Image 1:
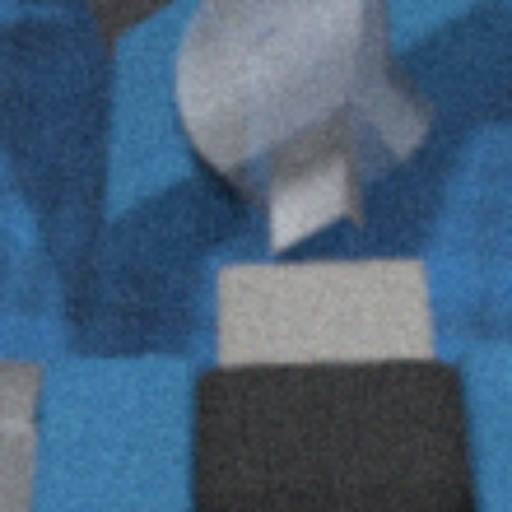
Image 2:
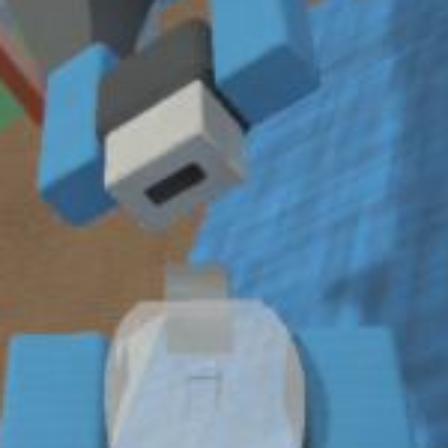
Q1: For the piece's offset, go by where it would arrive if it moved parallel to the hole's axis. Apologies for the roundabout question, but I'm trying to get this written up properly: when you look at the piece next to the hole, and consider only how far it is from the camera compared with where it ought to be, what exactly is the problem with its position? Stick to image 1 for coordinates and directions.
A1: It's too far from the camera
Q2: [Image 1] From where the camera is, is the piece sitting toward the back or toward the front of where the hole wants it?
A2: back
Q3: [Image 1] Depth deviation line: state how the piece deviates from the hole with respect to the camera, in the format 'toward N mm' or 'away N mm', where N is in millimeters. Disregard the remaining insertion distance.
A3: away 4 mm
